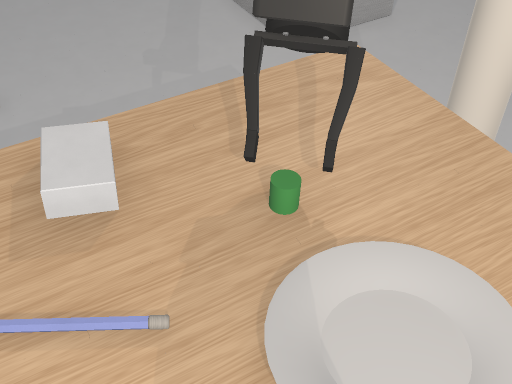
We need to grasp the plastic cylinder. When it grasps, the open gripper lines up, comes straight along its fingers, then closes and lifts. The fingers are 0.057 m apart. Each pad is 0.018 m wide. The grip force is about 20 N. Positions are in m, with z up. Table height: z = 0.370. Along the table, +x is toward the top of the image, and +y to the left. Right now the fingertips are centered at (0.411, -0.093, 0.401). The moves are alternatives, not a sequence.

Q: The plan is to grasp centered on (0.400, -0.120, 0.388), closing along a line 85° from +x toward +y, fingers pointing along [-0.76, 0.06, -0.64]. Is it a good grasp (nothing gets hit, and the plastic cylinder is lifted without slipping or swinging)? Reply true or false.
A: false

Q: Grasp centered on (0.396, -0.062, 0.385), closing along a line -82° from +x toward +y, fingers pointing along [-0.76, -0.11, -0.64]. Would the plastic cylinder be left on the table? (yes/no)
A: yes

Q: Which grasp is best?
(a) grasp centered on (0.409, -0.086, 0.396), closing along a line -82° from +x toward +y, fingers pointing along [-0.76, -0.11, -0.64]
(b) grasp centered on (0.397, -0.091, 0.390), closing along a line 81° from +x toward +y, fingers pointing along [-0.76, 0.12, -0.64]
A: (b)

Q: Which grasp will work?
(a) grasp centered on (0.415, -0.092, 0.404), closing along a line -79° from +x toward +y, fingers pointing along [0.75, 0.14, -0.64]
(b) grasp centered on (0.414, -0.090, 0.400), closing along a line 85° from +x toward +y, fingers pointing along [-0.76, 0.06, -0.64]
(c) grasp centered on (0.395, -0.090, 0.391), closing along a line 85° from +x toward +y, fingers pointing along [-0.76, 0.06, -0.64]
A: (c)

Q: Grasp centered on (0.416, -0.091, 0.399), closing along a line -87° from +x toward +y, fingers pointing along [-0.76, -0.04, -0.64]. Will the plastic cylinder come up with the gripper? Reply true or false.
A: false

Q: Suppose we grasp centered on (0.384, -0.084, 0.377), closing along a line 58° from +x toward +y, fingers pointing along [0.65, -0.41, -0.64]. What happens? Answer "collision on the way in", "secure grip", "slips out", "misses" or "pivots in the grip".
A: collision on the way in

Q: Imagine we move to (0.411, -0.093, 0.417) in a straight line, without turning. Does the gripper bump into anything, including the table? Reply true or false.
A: false
